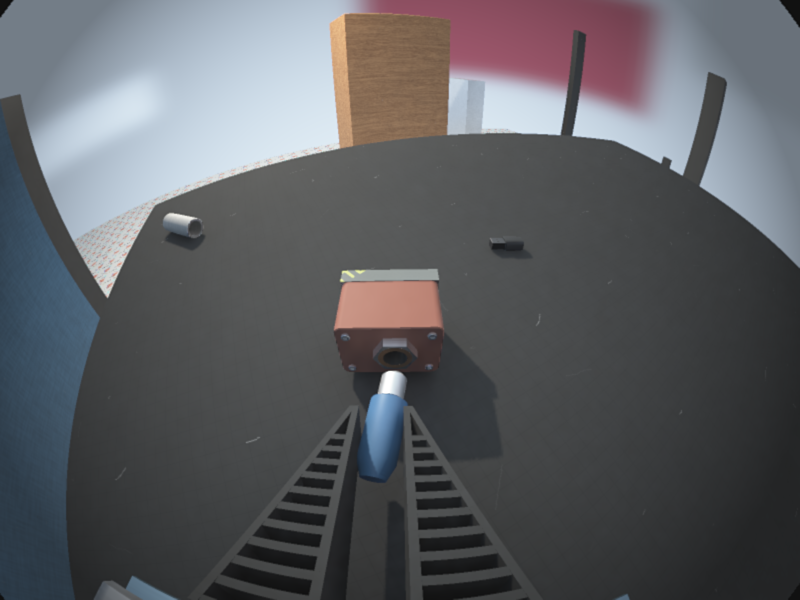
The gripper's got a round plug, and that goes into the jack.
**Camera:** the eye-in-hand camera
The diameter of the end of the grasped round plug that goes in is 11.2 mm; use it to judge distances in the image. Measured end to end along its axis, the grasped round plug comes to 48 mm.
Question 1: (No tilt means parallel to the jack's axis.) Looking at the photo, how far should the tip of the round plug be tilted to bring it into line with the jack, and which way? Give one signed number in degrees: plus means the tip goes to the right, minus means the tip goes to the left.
-9.9°
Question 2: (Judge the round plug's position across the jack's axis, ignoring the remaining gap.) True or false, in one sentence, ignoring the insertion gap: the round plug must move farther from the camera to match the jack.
True, it must move farther from the camera.
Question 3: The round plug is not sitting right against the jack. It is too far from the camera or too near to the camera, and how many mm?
Too near to the camera, by 3.2 mm.
